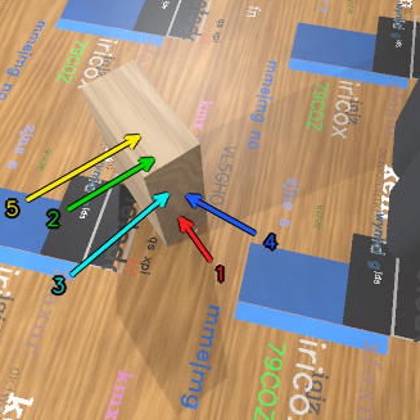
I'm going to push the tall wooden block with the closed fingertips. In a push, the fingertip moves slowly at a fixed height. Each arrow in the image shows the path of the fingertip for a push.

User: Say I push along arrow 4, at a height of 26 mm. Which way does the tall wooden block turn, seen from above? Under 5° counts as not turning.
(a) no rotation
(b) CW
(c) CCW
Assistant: a
